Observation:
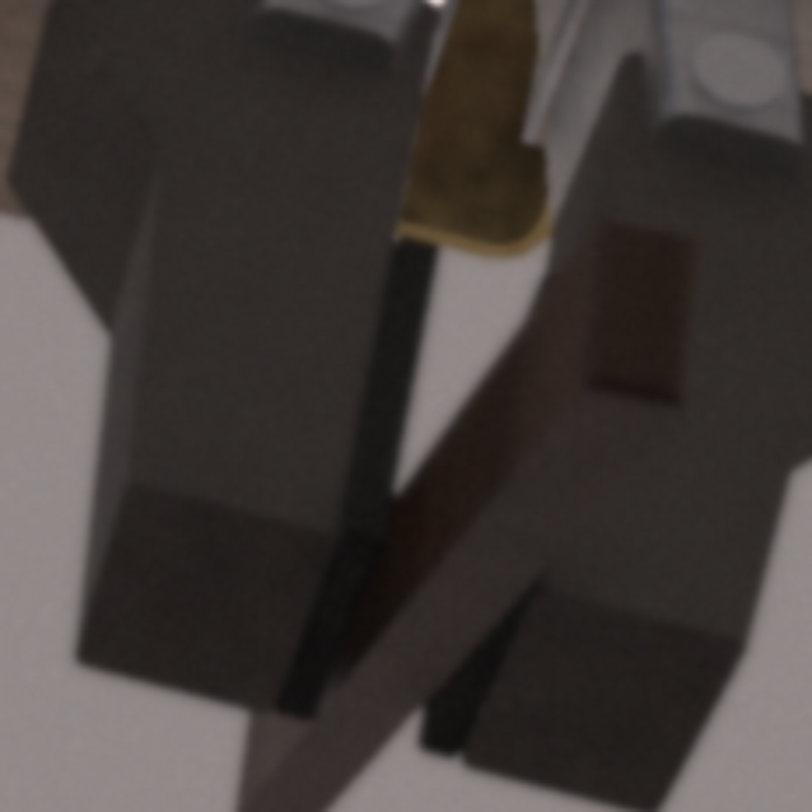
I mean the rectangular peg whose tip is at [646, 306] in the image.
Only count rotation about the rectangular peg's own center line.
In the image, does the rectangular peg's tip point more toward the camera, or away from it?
Toward
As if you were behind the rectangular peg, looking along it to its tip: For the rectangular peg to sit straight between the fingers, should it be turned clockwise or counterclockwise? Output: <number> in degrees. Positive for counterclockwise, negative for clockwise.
5
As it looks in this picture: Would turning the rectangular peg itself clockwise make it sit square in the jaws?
Yes
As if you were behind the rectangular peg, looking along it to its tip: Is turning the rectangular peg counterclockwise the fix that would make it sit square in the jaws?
Yes
